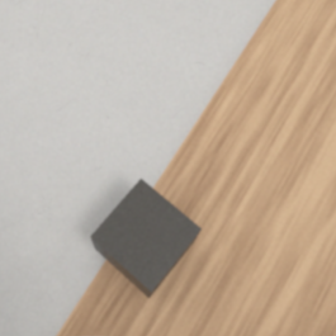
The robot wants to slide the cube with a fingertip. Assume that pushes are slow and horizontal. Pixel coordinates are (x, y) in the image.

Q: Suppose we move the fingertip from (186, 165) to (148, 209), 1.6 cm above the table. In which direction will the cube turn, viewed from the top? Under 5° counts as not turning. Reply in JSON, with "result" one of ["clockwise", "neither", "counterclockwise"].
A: {"result": "counterclockwise"}
